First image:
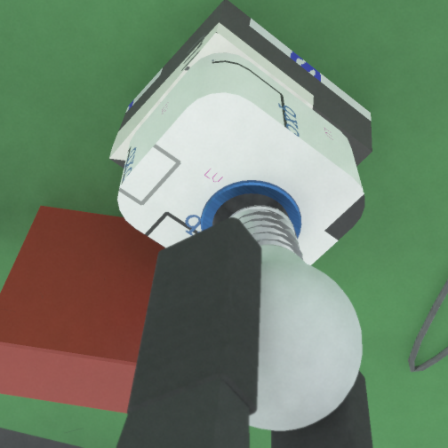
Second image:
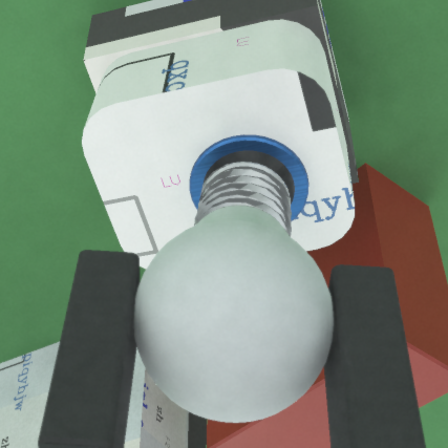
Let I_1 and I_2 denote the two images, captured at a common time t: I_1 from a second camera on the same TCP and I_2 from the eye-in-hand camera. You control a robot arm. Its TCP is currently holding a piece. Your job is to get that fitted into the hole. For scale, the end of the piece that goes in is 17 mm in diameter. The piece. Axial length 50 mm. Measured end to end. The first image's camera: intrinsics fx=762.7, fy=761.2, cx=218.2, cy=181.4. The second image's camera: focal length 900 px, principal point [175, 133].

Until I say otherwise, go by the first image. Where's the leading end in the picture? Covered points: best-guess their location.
[257, 237]

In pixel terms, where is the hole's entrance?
[251, 226]

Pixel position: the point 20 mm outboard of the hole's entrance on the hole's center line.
[253, 283]

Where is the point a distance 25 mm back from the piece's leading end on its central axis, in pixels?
[270, 306]

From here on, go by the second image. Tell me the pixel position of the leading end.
[245, 200]

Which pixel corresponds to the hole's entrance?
[248, 189]

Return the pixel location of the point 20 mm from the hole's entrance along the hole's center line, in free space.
[245, 255]

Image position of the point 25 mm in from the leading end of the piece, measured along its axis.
[237, 277]

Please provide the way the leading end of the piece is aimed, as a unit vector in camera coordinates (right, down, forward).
[0.12, -0.42, 0.90]

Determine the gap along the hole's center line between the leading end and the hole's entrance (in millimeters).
6

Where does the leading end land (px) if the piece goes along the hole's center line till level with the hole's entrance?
[246, 181]

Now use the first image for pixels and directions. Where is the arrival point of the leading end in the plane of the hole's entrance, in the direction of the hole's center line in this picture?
[256, 221]

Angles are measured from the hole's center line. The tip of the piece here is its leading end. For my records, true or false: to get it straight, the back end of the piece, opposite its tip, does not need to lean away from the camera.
False

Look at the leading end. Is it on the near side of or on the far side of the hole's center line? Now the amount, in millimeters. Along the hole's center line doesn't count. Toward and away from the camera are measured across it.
1 mm to the near side

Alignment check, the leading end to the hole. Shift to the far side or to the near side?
far side

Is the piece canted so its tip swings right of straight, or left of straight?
Left

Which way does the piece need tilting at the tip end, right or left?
Right

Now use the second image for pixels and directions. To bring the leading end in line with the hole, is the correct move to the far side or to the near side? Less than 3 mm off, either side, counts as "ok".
ok

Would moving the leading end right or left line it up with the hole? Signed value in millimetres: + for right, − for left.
0
